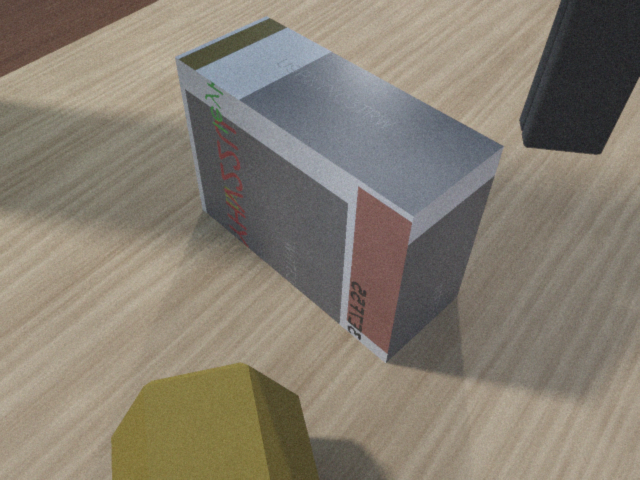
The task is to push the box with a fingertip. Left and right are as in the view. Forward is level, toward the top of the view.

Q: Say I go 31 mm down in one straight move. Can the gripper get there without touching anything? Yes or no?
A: Yes
